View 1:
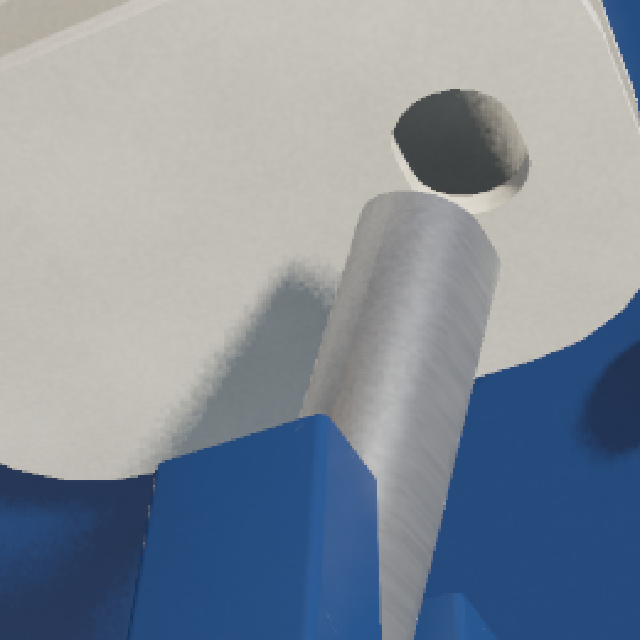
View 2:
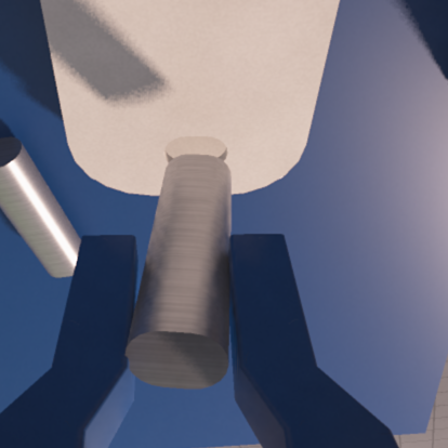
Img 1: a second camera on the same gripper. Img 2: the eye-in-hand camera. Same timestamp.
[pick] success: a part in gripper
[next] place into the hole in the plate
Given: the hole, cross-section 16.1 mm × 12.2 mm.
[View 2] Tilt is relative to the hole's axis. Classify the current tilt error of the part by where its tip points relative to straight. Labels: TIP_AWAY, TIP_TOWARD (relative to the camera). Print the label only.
TIP_AWAY
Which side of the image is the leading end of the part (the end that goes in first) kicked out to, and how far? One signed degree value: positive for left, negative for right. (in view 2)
-4°
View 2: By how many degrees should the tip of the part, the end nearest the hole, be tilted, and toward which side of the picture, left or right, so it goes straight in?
4° to the left
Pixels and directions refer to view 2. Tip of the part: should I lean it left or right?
Left.
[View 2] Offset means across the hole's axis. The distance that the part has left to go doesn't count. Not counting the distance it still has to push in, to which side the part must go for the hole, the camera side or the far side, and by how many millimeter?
To the far side, 3.8 mm.
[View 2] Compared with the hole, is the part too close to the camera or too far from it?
Too close
